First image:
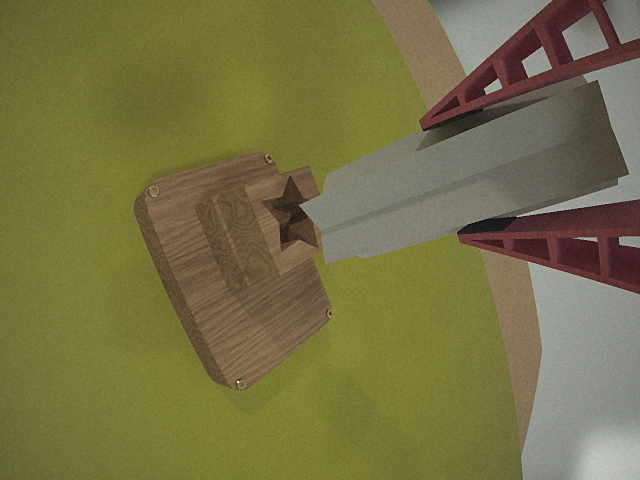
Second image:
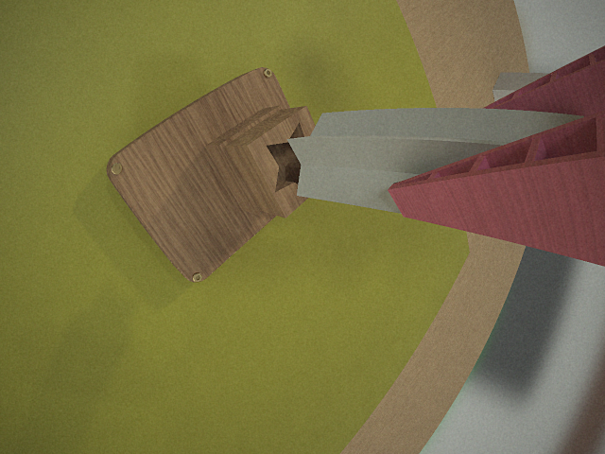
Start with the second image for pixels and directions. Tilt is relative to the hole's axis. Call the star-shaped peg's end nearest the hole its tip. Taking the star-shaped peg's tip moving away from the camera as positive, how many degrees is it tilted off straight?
-4°
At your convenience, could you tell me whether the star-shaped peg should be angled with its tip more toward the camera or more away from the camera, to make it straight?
Away
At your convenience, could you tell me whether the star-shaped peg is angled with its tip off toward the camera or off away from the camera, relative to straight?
Toward
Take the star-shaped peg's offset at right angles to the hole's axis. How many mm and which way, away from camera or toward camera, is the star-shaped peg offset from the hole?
9.1 mm toward the camera.
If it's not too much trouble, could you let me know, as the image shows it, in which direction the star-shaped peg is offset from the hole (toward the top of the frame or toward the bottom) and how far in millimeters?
Toward the top of the frame, 1.8 mm
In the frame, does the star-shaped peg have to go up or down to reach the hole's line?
It has to go down in the frame.
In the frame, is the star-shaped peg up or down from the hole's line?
It's up from the line in the frame.
